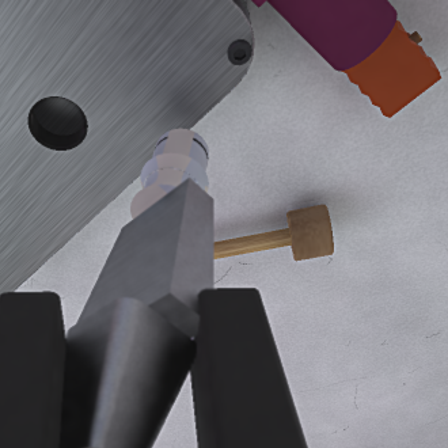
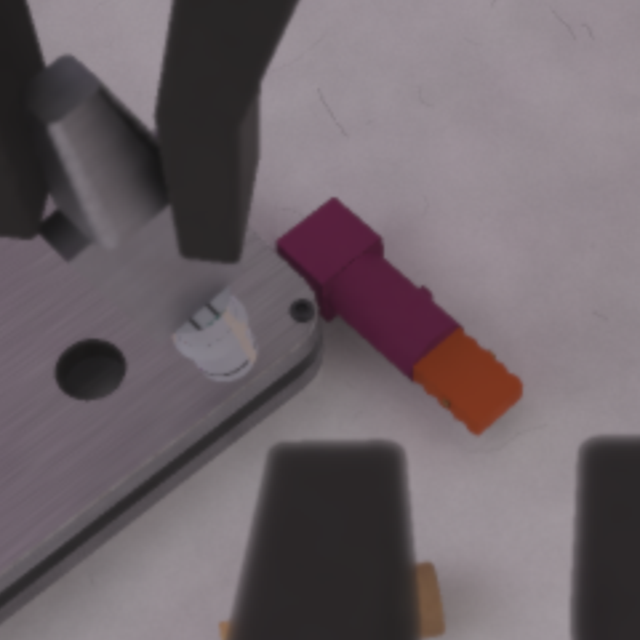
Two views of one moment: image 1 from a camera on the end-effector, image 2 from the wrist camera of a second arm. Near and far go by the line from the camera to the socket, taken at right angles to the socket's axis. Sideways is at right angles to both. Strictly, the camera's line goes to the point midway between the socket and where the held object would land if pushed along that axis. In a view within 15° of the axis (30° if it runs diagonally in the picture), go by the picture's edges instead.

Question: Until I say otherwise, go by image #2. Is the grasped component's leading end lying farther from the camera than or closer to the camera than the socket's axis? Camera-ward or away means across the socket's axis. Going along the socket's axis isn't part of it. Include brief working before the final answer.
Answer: Image #2: tip at [228, 355], socket at [90, 369]
Image #1: tip at [182, 151], socket at [57, 124]
Let g be the gap along the axis, d the offset away from image #2's camera, and s the offset to the right in image #2
s ≈ 25.0 mm
In image #2 it looks -7.2 mm out along the axis: 0.54 g + 0.84 d - 0.07 s = -7.2
In image #1 it looks -1.6 mm out along the axis: 0.53 g - 0.61 d - 0.59 s = -1.6
Solving: g = 10.0 mm, d = -12.9 mm
Answer: closer
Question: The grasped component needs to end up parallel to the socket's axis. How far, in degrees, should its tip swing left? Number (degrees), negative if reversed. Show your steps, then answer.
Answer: Tip at [228, 355]
50 mm back along its center line: [127, 196]
If it were straight, that would be at [183, 188]
The difference has a component of 54.7 px left
At about 6.62 px/mm, that's 54.7 / 6.62 = 8.3 mm
Its back end leans asin(8.3 / 50) = 10° that way, so its tip points right
Answer: 10
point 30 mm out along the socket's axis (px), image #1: [39, 207]
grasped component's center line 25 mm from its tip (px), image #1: [161, 229]
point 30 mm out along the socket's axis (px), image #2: [50, 283]
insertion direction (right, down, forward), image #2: [-0.03, 0.40, 0.92]
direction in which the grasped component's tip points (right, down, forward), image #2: [0.14, 0.38, 0.91]
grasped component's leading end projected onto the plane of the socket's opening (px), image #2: [235, 381]
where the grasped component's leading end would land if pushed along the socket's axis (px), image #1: [181, 125]
